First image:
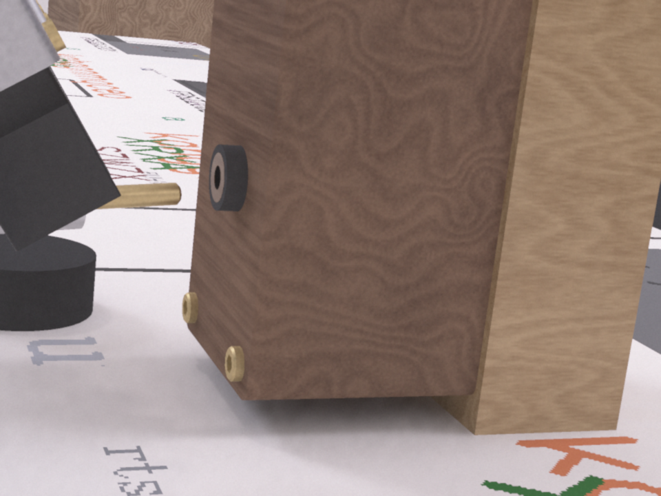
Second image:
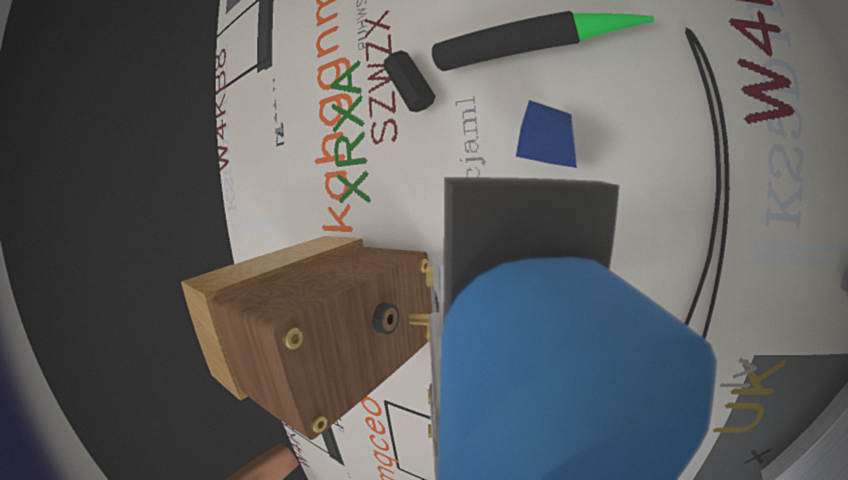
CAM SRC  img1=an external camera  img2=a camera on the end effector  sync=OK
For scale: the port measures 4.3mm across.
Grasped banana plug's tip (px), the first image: (178, 193)
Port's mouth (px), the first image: (217, 177)
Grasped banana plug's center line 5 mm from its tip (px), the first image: (151, 194)
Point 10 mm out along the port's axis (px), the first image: (162, 175)
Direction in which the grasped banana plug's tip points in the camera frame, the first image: [0.89, -0.07, 0.45]
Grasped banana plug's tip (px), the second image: (410, 318)
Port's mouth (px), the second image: (390, 319)
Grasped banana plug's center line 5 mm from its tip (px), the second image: (421, 319)
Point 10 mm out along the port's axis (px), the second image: (412, 324)
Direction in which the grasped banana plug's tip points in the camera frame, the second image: [-0.87, 0.09, 0.49]
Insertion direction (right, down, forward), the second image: [-0.85, -0.05, 0.52]
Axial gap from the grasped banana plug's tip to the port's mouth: 7 mm
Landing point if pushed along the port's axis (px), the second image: (395, 315)
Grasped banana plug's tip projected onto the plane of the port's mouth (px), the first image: (216, 195)
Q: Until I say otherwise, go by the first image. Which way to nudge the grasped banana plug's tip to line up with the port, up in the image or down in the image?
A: Up
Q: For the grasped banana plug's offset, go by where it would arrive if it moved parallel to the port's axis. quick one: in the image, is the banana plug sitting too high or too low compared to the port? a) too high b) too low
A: b
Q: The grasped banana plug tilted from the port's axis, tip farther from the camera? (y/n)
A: Yes
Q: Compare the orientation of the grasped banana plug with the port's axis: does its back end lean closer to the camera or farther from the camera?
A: Closer
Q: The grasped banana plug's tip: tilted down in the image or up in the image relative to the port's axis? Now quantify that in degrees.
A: Up, 4.9 deg
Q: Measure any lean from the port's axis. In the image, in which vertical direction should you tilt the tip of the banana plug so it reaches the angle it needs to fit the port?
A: Down
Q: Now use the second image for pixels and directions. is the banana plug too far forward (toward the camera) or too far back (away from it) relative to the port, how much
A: too far back, 3 mm
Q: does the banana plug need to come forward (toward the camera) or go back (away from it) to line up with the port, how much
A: forward, 3 mm
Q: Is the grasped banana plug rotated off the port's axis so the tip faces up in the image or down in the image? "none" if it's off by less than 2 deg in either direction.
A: Down
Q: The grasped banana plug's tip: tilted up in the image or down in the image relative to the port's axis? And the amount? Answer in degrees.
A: Down, 8.0 deg
